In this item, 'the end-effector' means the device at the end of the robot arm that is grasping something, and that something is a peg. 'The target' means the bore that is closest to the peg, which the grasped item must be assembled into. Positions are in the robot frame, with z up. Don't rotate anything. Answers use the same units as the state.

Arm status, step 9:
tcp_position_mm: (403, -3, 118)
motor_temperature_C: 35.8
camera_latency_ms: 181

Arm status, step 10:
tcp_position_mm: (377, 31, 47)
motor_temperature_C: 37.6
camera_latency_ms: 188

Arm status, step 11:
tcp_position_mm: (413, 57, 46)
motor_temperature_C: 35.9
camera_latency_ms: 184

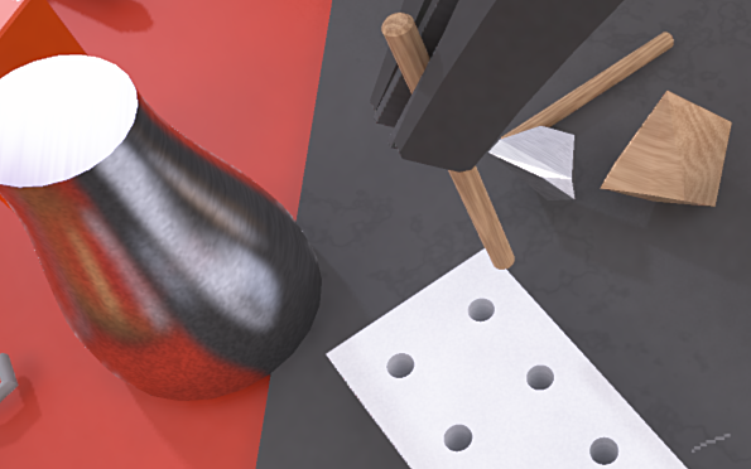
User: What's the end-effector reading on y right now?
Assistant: 57
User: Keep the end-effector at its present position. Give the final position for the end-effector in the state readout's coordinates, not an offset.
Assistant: (413, 57, 46)
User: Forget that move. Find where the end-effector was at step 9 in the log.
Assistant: (403, -3, 118)
